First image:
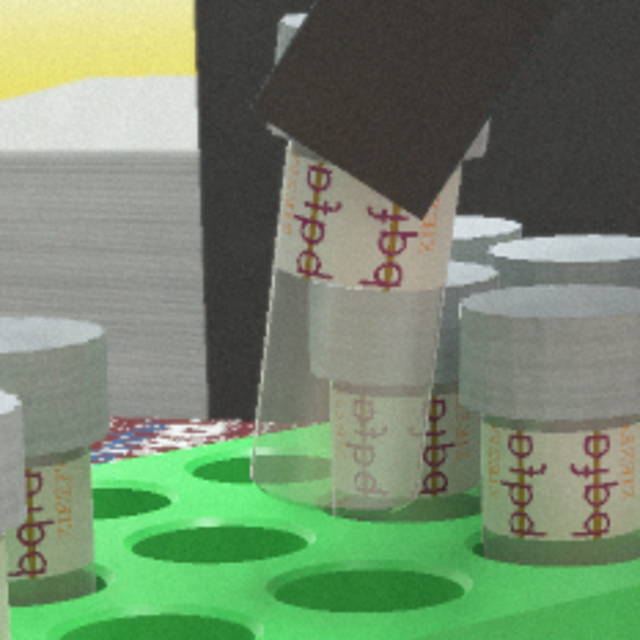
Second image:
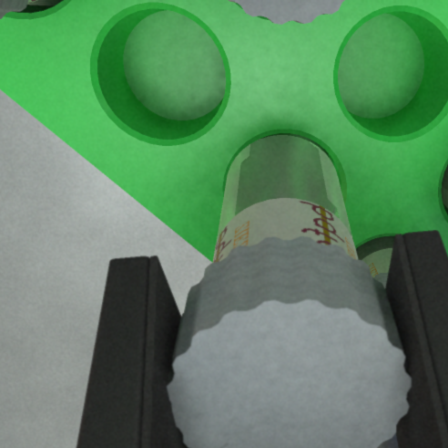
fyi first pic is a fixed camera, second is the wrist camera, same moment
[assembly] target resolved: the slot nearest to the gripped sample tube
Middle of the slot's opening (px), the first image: (369, 585)
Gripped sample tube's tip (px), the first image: (332, 492)
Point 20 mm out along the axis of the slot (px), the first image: (365, 417)
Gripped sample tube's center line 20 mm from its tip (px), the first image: (353, 324)
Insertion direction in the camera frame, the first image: [0.04, 0.97, 0.22]
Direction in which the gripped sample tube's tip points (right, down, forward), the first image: [-0.10, 0.96, 0.28]
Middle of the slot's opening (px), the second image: (285, 191)
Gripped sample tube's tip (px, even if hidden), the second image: (282, 187)
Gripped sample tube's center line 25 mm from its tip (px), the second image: (285, 258)
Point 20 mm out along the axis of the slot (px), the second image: (290, 223)
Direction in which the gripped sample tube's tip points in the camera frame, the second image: [-0.10, -0.52, 0.85]
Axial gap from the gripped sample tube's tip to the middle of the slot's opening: 0.0114 m
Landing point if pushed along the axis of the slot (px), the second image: (280, 172)
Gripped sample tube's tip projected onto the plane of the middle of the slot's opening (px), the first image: (335, 586)
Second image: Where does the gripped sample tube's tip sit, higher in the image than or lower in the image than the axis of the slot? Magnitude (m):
0.0039 m higher
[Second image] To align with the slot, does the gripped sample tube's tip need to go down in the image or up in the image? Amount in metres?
0.0039 m down
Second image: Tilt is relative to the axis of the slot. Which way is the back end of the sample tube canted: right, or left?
It's canted left.
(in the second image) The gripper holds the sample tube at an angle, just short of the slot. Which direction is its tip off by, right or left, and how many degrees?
Right, 2 degrees
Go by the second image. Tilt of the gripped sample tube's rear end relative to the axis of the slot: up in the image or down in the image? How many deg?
8 deg down
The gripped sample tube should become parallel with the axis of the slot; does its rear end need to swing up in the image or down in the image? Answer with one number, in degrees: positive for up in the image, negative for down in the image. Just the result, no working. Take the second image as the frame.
8
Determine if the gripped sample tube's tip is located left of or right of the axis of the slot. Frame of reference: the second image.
Left
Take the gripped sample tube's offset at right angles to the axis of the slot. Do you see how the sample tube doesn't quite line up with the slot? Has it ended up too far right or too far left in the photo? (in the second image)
It's ended up too far left.
